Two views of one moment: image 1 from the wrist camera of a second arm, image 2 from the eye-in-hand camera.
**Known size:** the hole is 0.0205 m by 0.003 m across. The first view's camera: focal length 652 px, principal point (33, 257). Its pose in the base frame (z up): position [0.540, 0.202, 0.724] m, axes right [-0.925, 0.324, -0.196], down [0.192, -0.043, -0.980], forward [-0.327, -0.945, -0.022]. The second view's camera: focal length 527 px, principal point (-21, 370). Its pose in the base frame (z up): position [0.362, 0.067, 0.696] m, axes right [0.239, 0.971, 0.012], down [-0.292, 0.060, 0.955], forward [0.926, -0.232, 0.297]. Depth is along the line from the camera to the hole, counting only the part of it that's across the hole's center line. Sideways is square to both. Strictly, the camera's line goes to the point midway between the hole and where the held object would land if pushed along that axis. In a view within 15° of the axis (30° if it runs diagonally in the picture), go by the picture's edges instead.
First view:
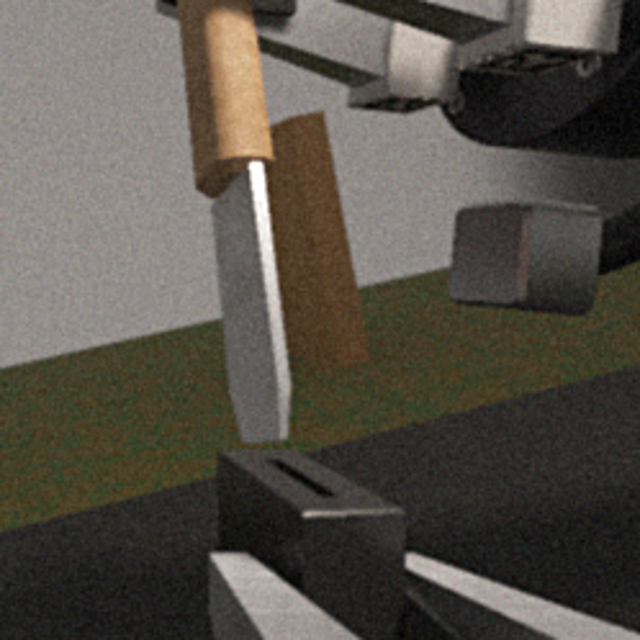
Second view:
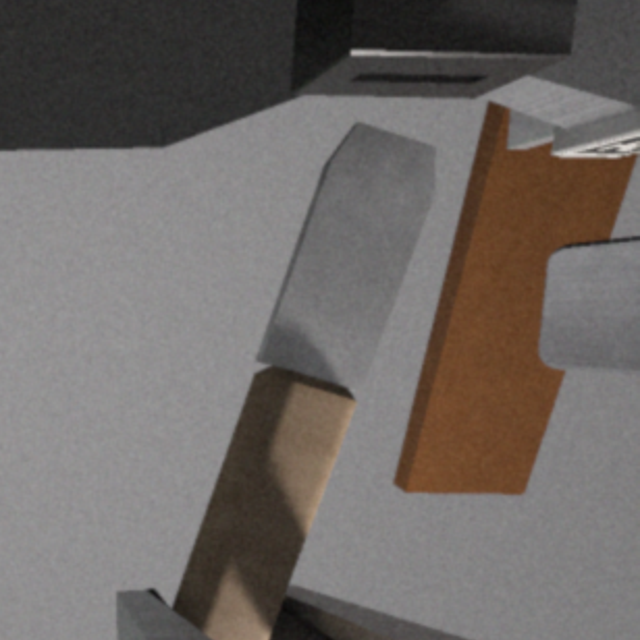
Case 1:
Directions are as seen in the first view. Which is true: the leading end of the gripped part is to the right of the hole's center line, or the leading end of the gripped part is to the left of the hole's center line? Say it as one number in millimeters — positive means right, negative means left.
-5
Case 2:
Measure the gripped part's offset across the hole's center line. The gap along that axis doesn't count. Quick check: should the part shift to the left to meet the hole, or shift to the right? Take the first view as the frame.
It should shift to the right.
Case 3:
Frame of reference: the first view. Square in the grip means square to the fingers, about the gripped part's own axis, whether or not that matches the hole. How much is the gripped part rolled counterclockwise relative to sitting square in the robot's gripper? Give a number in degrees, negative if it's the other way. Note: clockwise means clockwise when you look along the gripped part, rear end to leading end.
0
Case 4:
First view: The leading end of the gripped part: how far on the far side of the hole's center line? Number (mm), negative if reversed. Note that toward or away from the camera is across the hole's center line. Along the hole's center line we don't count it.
-5
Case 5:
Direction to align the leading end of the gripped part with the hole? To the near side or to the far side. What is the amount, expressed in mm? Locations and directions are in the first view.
5 mm to the far side
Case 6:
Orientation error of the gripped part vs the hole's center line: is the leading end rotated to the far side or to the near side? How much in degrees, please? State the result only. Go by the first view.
15° to the near side
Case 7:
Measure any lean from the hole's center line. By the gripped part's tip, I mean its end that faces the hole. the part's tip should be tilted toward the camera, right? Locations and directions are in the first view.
no
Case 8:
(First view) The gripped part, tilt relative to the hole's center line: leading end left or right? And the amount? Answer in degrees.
6° right
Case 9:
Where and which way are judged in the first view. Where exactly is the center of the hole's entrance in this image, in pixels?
(297, 475)
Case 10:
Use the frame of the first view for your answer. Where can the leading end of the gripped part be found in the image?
(263, 441)
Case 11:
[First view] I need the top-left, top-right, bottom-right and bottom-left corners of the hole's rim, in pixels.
(262, 458), (277, 458), (340, 496), (321, 497)
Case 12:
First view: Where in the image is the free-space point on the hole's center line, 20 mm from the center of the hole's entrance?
(296, 354)
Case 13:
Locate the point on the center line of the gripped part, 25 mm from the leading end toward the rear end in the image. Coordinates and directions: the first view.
(246, 291)
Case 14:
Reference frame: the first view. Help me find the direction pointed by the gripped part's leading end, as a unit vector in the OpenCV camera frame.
[0.02, 0.95, -0.30]
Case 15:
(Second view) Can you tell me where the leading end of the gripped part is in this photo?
(395, 135)
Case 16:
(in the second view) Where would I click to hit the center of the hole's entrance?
(417, 78)
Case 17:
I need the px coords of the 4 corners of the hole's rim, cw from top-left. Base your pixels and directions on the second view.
(348, 81), (361, 73), (489, 75), (472, 84)
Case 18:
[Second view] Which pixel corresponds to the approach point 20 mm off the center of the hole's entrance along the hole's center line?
(405, 205)
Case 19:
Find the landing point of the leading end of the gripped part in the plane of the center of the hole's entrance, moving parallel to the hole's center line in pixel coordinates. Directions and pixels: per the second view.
(398, 96)
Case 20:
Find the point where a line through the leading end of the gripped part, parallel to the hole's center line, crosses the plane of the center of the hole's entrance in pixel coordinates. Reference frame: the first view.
(264, 481)
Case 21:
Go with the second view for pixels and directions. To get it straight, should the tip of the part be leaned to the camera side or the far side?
Lean it 10° to the camera side.
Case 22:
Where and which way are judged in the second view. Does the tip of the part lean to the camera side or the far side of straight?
It leans to the far side, by 10°.
